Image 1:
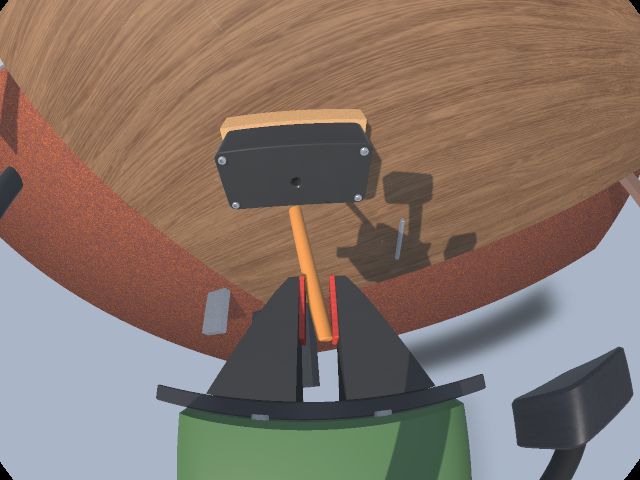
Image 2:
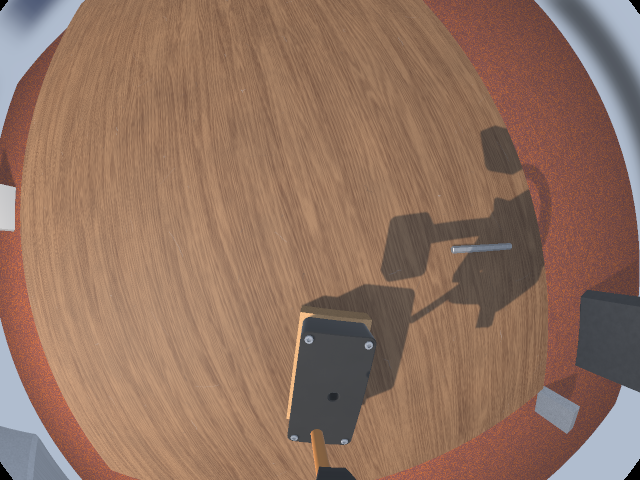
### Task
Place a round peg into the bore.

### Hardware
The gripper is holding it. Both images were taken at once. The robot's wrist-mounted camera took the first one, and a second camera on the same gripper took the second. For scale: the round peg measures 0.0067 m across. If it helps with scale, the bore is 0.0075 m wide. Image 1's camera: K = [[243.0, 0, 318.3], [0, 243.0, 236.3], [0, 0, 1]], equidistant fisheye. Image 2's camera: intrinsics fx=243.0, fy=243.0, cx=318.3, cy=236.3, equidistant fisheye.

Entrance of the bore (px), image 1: x=296, y=182
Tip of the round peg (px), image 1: x=295, y=210
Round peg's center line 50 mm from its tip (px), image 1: x=316, y=300
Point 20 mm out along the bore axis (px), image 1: x=296, y=202
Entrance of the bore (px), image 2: x=333, y=397
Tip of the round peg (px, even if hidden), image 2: x=316, y=433
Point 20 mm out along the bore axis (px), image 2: x=336, y=414
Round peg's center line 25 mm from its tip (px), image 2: x=321, y=460
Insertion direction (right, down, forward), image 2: [-0.02, 0.04, 1.00]
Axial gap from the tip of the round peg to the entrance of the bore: 39.7 mm
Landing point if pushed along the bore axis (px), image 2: x=316, y=395
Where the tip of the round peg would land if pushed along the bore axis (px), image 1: x=295, y=167
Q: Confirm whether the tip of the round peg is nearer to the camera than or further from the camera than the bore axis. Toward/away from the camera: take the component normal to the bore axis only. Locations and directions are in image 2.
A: Nearer
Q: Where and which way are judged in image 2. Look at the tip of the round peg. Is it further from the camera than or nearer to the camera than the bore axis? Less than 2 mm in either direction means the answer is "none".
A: Nearer
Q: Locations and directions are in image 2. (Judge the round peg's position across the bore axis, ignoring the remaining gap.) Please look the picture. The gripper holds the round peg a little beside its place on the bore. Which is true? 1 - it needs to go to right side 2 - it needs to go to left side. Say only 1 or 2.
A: 1
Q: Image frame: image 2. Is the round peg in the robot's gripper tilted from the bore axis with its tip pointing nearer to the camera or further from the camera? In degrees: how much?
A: Further, 8°
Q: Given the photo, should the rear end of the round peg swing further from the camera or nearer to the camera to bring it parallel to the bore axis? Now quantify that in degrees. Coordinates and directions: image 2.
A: Further, 8°
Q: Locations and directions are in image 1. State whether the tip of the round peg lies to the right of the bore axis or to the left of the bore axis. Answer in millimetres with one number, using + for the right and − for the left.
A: -0.8
